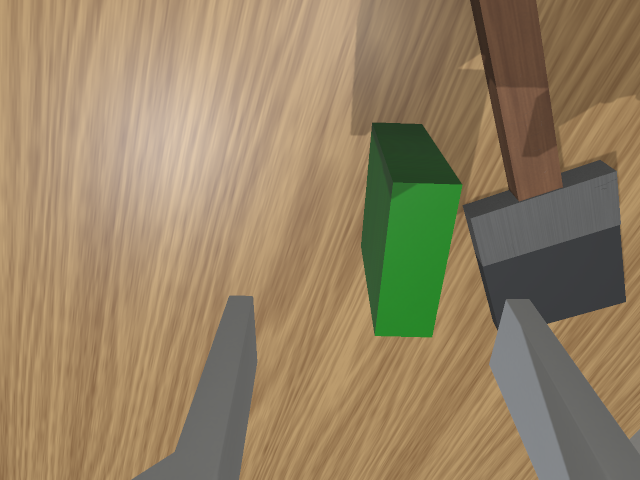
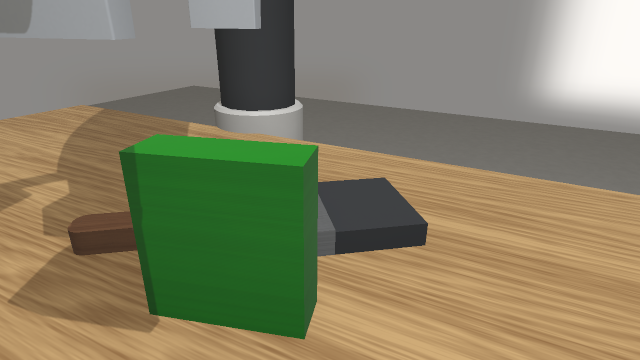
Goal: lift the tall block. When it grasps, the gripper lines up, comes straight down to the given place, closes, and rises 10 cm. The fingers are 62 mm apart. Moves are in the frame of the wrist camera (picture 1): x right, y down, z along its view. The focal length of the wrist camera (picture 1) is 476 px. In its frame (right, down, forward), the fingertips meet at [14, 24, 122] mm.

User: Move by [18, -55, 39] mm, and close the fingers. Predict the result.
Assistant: It's held firmly, and lifts cleanly.

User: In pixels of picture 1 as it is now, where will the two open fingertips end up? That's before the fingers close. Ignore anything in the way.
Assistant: [324, 144] and [507, 147]

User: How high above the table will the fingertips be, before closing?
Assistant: 37 mm
